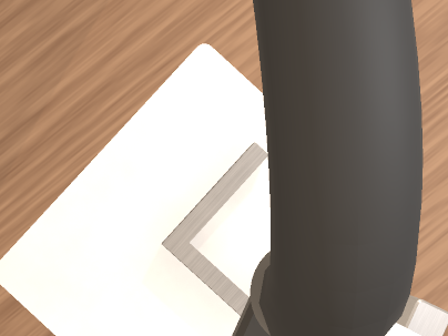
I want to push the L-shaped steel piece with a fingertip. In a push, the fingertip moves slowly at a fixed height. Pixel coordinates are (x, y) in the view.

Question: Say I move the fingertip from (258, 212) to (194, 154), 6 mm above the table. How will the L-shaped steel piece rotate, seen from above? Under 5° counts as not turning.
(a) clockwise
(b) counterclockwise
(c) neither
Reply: b
